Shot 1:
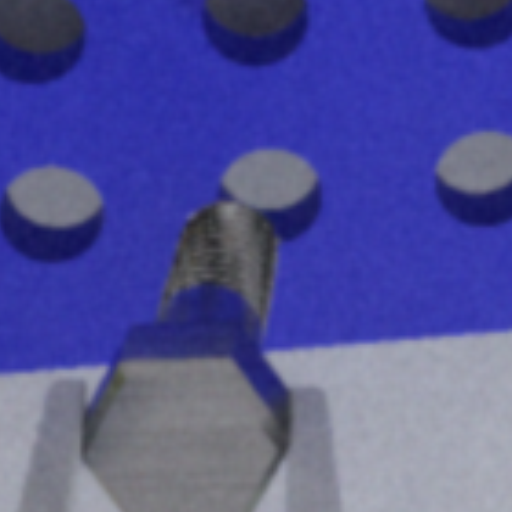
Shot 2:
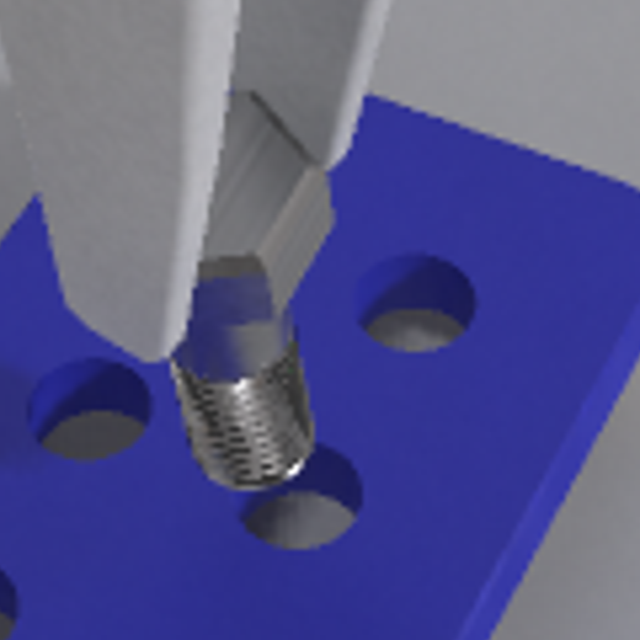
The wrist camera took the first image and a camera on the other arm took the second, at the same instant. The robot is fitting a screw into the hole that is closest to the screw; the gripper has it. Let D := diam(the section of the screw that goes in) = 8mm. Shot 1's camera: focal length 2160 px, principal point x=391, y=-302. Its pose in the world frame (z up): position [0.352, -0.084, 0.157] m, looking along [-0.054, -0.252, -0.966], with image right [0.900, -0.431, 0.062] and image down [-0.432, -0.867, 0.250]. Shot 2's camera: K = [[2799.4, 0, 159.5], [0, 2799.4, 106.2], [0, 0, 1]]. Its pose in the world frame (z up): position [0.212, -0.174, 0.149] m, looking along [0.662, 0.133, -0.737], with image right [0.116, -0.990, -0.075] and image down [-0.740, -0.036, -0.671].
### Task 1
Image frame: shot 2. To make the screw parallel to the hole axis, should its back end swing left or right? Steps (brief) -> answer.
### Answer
Leading end at x=252, y=440
20 mm back along its center line: x=213, y=260
If it were straight, that would be at x=235, y=237
The difference has a component of 23.7 px left
At about 17.41 px/mm, that's 23.7 / 17.41 = 1.4 mm
Its back end leans asin(1.4 / 20) = 4° that way, so its leading end points right
Final answer: Right
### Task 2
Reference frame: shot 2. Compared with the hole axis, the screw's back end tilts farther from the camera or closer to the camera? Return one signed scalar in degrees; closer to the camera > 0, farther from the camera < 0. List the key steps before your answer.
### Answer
If it were straight, the screw would be seen about 36° from end-on
It's seen about 31° from end-on
Its back end leans 36 - 31 = 5° closer to the camera, so its leading end points farther from the camera
Final answer: 5
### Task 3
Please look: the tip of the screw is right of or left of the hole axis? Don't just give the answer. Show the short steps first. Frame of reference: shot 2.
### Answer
Leading end at x=252, y=440, hole at x=297, y=493
Gap along the axis ≈ 9.3 mm
Pushed straight in, it lands at x=259, y=523
Its miss has a component of 39.7 px left
Scale that way ≈ 15.27 px/mm
Offset = 39.7 / 15.27 = 2.6 mm
Final answer: Left
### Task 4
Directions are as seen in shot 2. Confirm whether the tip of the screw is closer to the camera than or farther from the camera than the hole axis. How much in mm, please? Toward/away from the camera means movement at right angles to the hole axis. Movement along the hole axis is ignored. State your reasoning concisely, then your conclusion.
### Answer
Shot 2: leading end at x=252, y=440, hole at x=297, y=493
Shot 1: leading end at x=229, y=244, hole at x=270, y=197
Let g be the gap along the axis, d the offset away from shot 2's camera, and s the offset to the right in shot 2
s ≈ -2.6 mm
In shot 2 it looks 3.5 mm out along the axis: 0.57 g + 0.82 d + 0.01 s = 3.5
In shot 1 it looks 3.4 mm out along the axis: 0.46 g - 0.5 d + 0.73 s = 3.4
Solving: g = 9.2 mm, d = -2.1 mm
Final answer: 2.1 mm closer
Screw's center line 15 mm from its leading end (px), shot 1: x=205, y=346
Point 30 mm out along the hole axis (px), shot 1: x=273, y=405
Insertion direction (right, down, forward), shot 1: [-0.06, -0.25, 0.97]
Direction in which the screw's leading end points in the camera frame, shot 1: [0.04, -0.24, 0.97]
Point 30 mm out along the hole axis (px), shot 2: x=277, y=198
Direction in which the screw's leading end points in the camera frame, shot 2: [0.14, 0.61, 0.78]
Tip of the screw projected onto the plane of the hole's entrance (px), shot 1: x=230, y=187
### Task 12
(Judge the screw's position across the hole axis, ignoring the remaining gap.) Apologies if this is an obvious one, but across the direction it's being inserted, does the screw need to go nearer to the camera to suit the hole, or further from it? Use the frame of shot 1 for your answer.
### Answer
further
